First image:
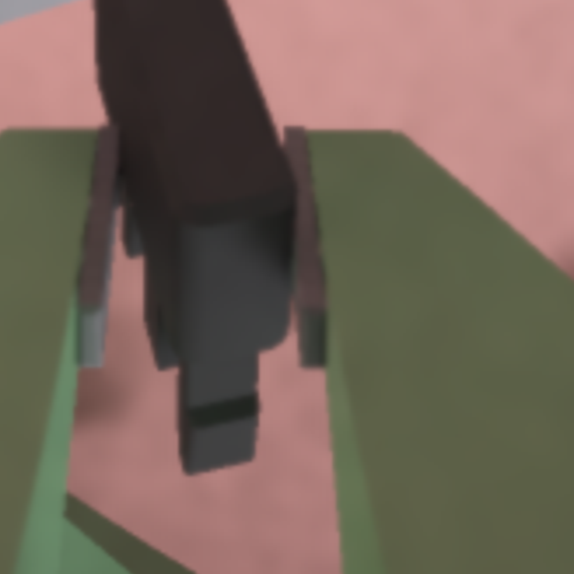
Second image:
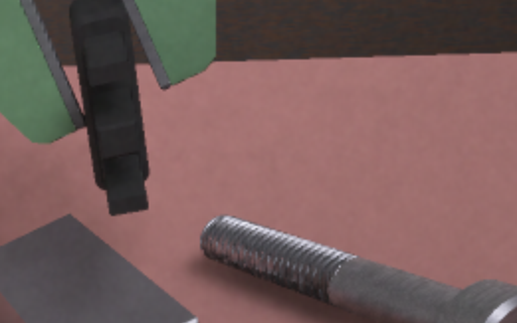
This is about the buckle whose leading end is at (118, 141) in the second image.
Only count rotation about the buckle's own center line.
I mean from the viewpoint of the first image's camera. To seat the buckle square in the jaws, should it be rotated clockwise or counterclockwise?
Clockwise
